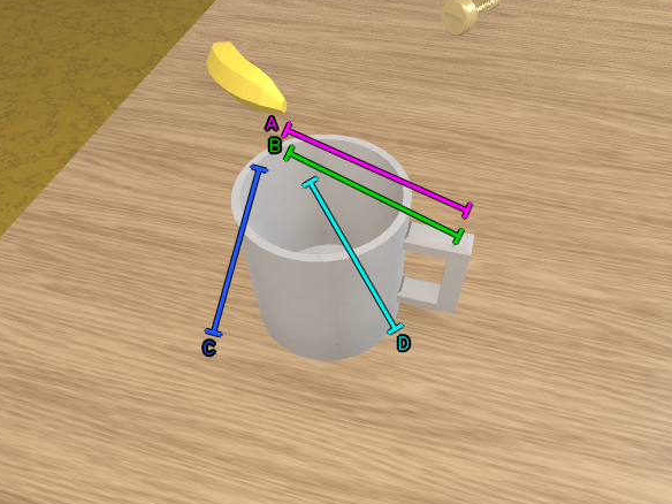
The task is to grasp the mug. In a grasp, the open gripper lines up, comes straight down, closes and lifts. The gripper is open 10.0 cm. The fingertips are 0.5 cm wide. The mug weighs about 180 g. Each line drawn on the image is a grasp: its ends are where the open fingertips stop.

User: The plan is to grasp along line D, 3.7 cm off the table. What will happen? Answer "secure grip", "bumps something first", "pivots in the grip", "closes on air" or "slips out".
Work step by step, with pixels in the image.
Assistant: Open fingertips: (310, 182) and (395, 328)
Way in: clear.
The fingers overlap it by 4.1 cm from their tips.
Width at the pads: 7.1 cm
Once gripped, the pads press on it about 20° from head-on.
Weight: about 180 g
Center of mass: (338, 261), 0.7 cm horizontally from the middle of where it's gripped
The pads can hold that.
Answer: secure grip
